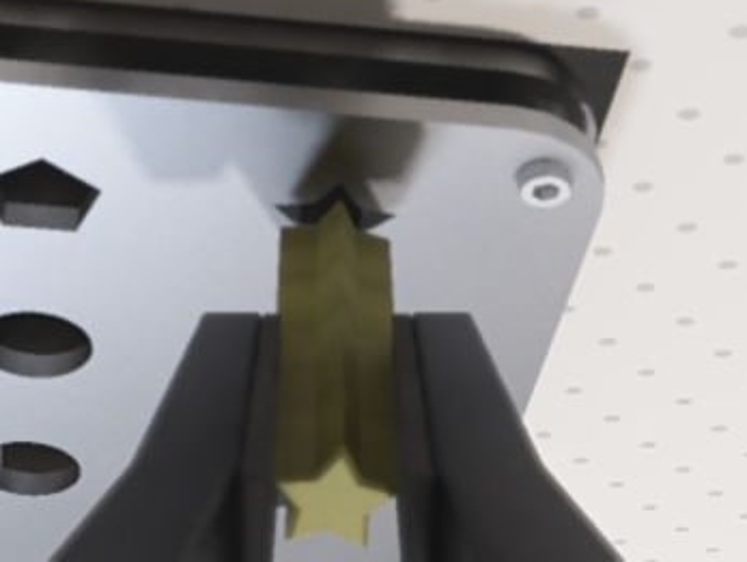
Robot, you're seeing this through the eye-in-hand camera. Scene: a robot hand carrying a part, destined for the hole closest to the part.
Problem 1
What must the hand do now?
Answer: Swing the part's rear end 18° to the far side, pivoting on its leading end. Then slide it straight in.
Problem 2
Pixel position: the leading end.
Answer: [332, 245]
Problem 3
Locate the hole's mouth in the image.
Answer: [332, 222]
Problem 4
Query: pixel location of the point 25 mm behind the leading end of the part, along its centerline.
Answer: [333, 478]
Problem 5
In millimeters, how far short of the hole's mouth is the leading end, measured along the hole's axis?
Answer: 2.2 mm
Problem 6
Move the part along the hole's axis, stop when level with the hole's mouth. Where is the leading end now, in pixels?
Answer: [332, 222]
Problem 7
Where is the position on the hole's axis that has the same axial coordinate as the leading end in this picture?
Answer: [332, 245]
